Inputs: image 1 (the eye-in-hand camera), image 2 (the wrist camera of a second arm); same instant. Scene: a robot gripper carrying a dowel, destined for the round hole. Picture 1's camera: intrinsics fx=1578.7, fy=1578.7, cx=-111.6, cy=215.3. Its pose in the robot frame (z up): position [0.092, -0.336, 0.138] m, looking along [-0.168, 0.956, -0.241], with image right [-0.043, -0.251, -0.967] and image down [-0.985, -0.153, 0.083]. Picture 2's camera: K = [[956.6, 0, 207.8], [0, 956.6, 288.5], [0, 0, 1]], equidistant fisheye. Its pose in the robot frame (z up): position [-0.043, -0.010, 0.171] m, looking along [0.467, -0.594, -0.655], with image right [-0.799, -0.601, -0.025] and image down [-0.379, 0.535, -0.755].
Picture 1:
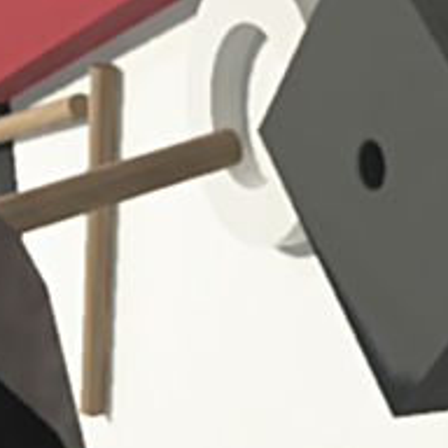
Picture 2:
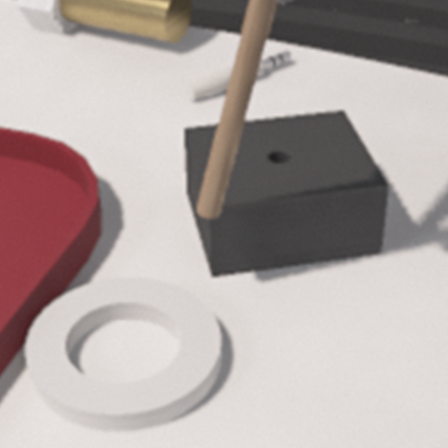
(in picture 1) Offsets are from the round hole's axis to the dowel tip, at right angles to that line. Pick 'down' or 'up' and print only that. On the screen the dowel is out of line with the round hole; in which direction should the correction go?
down
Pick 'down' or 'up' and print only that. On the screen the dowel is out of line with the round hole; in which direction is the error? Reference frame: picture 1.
up
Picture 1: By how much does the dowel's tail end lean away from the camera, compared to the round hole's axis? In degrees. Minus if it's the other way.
-8
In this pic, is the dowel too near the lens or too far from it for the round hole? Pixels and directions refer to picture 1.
Too far
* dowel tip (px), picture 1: [230, 146]
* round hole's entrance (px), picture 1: [370, 166]
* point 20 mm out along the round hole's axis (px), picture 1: [208, 179]
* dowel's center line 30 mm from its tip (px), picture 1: [34, 209]
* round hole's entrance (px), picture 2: [279, 156]
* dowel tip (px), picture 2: [208, 211]
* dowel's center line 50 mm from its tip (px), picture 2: [260, 10]
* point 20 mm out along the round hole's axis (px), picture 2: [280, 86]
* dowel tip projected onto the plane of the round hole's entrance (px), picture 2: [208, 218]
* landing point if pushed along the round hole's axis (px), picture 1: [243, 145]
